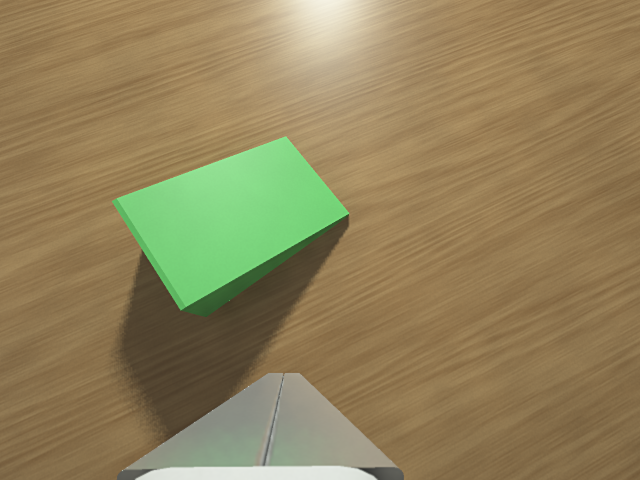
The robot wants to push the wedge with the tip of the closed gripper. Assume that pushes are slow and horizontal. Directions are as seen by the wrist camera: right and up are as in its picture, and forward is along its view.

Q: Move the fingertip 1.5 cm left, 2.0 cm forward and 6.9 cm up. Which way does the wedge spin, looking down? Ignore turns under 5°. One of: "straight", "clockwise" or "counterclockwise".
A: counterclockwise

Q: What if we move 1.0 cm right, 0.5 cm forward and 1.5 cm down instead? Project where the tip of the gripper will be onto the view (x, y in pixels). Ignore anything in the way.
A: (312, 420)
